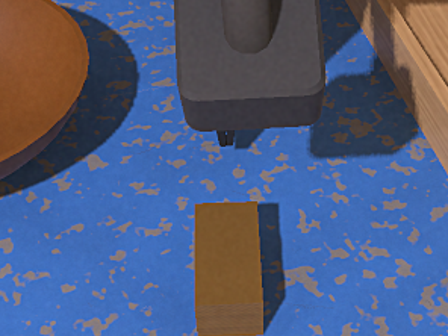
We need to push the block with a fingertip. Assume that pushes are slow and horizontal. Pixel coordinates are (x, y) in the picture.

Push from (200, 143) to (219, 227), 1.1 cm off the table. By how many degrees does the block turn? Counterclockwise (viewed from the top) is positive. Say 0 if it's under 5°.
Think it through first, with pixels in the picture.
In the picture, it goes mostly down.
The center of mass is at (228, 267).
The push's line passes through the center of mass.
Pushing down, through the center of mass, slides it with almost no turn.
Answer: 0
